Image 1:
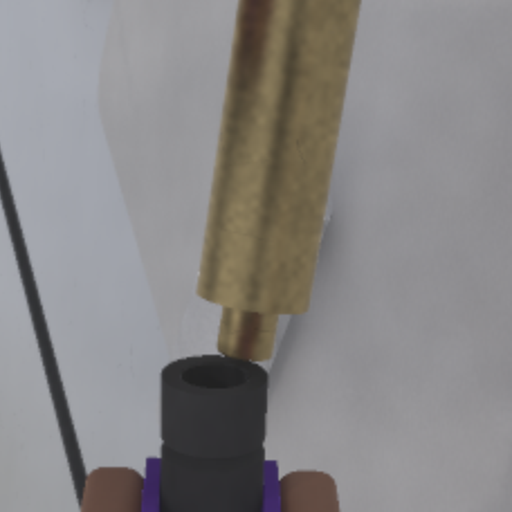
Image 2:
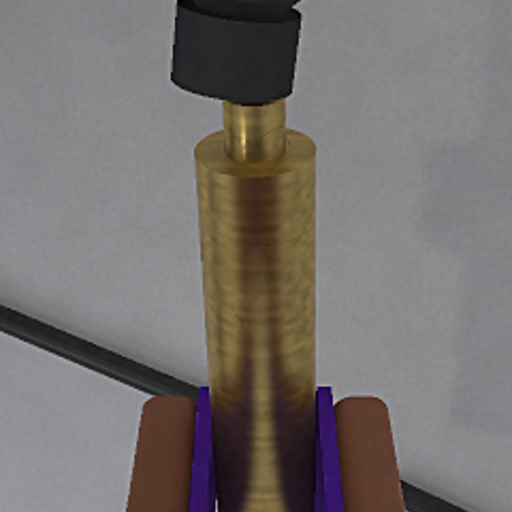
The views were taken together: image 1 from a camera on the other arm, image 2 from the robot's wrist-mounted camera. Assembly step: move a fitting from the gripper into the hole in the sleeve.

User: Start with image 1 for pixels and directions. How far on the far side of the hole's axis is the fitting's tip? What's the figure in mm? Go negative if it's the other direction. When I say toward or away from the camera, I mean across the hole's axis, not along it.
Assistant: 1.8

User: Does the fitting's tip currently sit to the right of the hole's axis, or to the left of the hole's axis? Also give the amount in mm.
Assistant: 2.6 mm right

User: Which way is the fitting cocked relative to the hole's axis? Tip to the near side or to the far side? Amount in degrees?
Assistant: 8° to the near side

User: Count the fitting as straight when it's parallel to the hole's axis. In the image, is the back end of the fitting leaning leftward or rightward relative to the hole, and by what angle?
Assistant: Rightward, 7°
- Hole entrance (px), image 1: (214, 374)
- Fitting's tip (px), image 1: (244, 353)
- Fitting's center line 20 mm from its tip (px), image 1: (279, 129)
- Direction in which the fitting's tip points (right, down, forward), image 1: [-0.15, 0.96, 0.25]
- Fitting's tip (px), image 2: (253, 94)
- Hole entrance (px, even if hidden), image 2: (231, 83)
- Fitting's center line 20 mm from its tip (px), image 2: (259, 300)
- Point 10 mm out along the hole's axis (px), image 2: (219, 202)
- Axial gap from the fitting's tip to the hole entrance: 1.4 mm
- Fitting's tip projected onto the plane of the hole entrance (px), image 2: (255, 77)
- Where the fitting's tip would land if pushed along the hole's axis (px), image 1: (243, 367)
